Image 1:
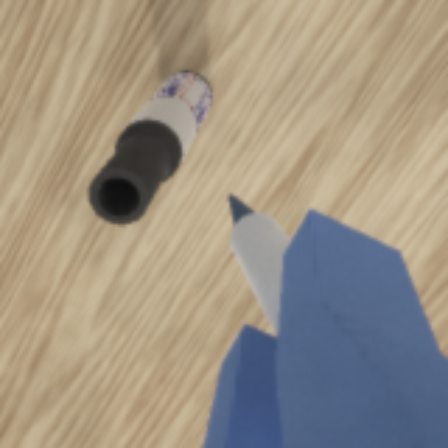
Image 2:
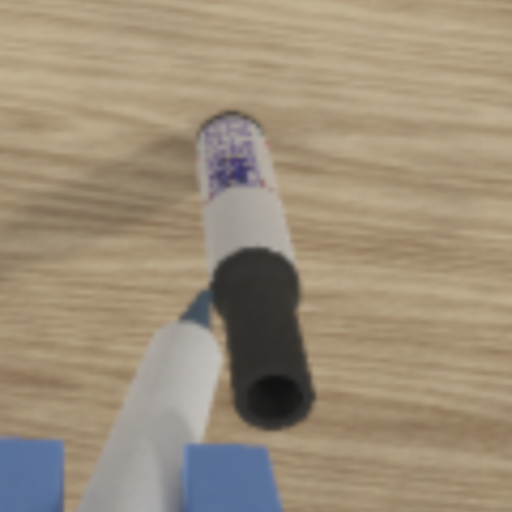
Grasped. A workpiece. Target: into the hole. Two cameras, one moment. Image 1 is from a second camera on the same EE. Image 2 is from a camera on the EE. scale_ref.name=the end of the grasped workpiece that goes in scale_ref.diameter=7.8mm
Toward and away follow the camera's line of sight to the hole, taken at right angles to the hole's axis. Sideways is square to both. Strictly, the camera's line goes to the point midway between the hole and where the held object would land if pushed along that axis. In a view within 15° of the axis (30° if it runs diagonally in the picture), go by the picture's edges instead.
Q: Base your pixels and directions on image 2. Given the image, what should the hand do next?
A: Swing the workpiece's tail end 8.1° right and 15.3° farther from the camera, pivoting on its tip. Move the workpiece 9.1 mm right and 25.9 mm farther from the camera. Then push it straight in.

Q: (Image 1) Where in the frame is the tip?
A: (231, 196)

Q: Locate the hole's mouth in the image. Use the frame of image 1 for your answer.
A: (118, 197)

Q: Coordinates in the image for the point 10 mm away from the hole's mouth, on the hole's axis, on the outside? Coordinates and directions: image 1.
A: (107, 213)

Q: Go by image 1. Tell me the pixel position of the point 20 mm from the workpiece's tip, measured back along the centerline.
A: (249, 226)

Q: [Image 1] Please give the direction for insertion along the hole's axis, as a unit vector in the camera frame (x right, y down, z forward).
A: [0.00, -0.38, 0.93]

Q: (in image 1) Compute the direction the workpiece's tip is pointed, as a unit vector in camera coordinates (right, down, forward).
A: [-0.29, -0.31, 0.91]

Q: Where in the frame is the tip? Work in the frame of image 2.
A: (206, 291)

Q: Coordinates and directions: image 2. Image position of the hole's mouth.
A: (274, 398)

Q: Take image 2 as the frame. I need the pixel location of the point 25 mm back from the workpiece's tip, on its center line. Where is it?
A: (185, 351)

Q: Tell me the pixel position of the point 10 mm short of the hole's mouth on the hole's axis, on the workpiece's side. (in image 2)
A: (280, 437)

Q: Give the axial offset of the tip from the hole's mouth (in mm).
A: 2.2

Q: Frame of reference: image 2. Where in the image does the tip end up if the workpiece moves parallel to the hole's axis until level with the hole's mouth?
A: (205, 284)

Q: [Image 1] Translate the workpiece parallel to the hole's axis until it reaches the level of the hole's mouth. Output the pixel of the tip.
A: (232, 193)
